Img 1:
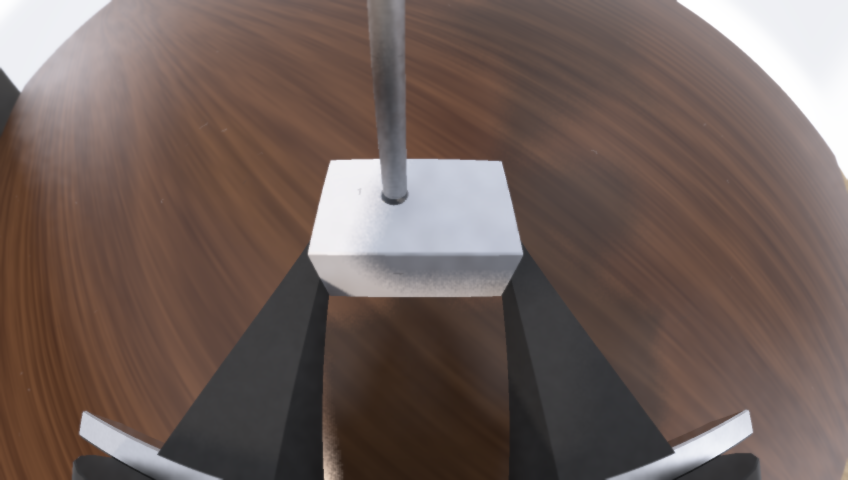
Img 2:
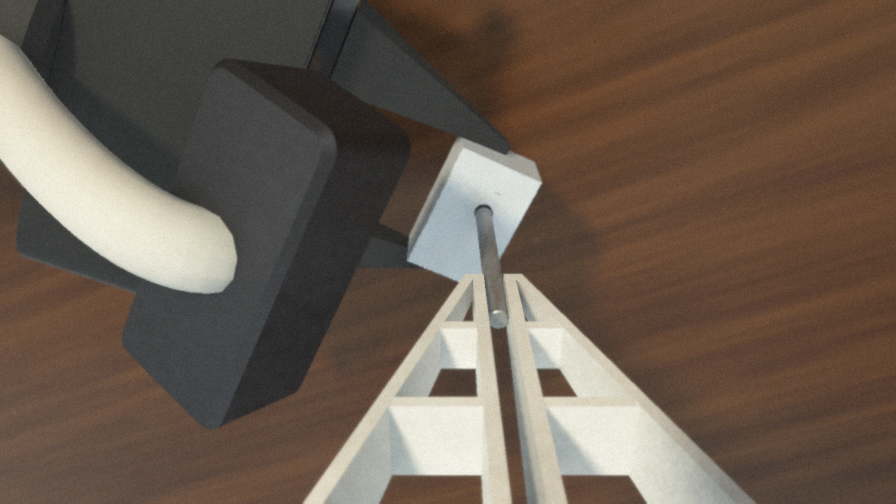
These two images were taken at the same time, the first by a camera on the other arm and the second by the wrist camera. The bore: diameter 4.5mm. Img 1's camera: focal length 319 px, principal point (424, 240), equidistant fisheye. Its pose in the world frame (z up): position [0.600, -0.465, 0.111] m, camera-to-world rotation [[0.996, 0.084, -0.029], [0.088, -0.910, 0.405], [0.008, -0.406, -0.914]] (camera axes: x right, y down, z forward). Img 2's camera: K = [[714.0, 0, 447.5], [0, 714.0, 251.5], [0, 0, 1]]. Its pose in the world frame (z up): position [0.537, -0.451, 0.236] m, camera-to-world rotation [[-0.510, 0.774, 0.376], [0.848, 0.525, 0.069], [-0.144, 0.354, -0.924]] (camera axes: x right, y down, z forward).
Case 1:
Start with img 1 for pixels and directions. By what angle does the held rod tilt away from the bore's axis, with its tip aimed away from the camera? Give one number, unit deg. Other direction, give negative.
-0.1
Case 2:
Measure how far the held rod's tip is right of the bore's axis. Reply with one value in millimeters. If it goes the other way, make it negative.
0
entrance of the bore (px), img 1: (394, 194)
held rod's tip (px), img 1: (395, 191)
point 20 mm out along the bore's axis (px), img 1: (388, 93)
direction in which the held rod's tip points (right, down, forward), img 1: [-0.03, 0.56, 0.82]
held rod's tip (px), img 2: (483, 214)
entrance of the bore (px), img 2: (483, 212)
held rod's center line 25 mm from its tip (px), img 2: (489, 259)
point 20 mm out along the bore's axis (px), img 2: (488, 247)
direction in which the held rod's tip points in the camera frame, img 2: [-0.01, -0.44, 0.90]
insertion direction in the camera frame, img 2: [-0.01, -0.44, 0.90]
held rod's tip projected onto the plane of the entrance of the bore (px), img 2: (483, 213)
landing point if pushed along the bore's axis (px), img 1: (395, 194)
